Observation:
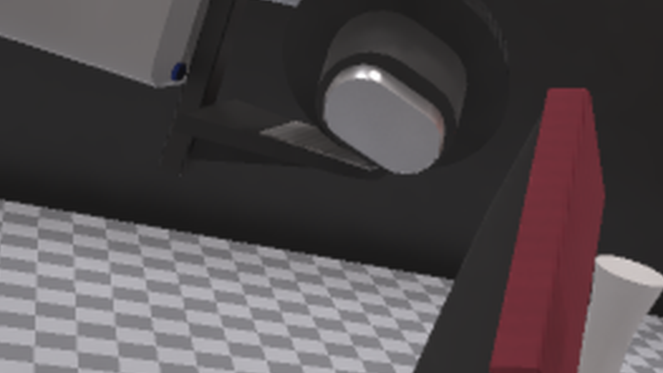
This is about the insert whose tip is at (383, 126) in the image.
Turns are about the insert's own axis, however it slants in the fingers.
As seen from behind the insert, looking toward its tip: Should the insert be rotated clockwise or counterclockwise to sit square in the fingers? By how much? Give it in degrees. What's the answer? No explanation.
Clockwise, 20°
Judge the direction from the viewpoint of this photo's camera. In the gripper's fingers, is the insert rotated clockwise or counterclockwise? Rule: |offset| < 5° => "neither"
Clockwise
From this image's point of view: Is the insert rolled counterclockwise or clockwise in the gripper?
Clockwise
